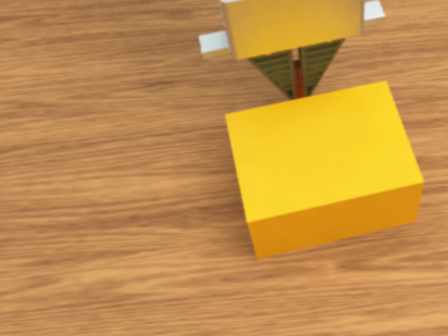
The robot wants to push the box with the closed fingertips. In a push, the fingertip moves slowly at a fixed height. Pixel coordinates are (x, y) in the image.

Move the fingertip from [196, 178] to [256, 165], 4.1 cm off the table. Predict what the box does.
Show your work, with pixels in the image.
In the image, it goes mostly right.
The center of mass is at [322, 169]. Projected to the push's height, it's at [321, 152].
The push's line passes through the center of mass.
Pushing right, through the center of mass, slides it with almost no turn.
Answer: It slides along with almost no turn.
